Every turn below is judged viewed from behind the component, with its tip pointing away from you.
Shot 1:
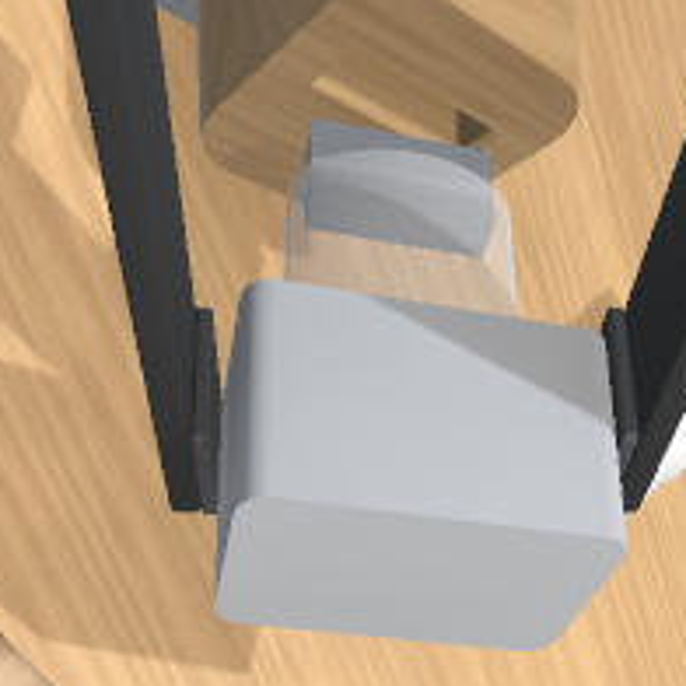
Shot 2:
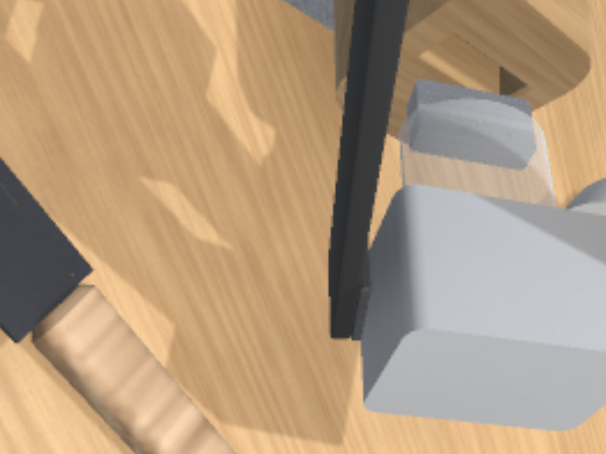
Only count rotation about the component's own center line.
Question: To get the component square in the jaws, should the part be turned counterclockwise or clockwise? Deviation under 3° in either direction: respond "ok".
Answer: Counterclockwise
